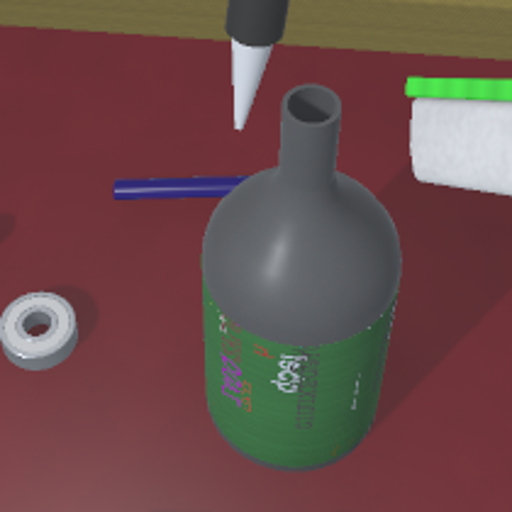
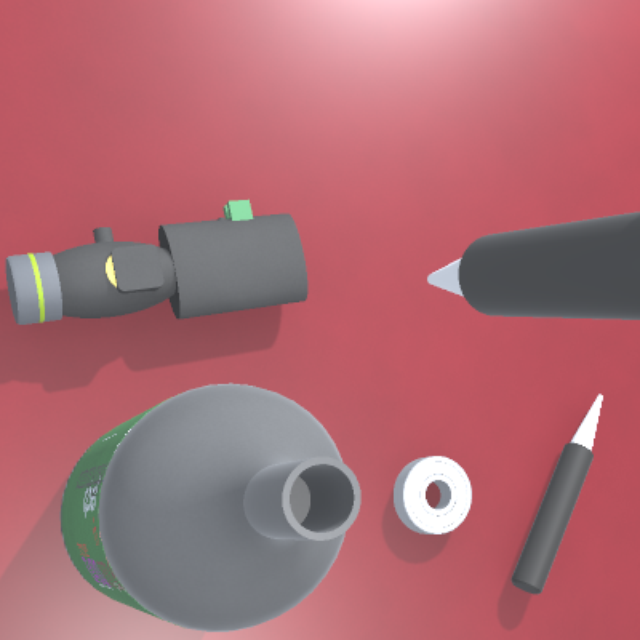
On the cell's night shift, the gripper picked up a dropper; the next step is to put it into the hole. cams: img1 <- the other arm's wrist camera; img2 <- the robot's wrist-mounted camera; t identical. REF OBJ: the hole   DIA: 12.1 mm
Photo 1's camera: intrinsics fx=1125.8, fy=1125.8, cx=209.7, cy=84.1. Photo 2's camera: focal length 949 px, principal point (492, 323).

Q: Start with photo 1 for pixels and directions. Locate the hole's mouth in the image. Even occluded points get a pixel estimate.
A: (311, 105)
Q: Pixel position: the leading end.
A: (239, 127)
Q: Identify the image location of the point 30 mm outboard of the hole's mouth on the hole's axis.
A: (318, 14)
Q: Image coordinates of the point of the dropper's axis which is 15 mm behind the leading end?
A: (248, 68)
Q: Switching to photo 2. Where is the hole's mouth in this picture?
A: (322, 498)
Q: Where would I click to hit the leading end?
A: (432, 279)
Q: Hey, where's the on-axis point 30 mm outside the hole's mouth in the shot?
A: (391, 493)
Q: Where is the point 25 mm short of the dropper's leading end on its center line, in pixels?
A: (497, 275)
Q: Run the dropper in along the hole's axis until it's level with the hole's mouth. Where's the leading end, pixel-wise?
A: (370, 309)
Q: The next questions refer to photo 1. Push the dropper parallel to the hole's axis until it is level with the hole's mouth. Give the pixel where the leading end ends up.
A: (238, 206)
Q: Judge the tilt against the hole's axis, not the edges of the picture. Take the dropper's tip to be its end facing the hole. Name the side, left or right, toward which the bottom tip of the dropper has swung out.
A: left
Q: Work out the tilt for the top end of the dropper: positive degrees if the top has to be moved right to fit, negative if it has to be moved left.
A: -6°
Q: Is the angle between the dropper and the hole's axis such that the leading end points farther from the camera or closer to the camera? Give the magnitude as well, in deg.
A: 11 degrees closer
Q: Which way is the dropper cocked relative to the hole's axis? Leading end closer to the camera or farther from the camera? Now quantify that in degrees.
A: 11 degrees closer
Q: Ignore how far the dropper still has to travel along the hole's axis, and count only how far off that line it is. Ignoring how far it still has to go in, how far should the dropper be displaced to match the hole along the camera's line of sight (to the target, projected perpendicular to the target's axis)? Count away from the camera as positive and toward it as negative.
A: +33 mm
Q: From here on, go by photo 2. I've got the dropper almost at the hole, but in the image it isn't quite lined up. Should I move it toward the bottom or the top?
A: bottom
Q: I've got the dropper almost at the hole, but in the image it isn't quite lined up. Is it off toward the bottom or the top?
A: top
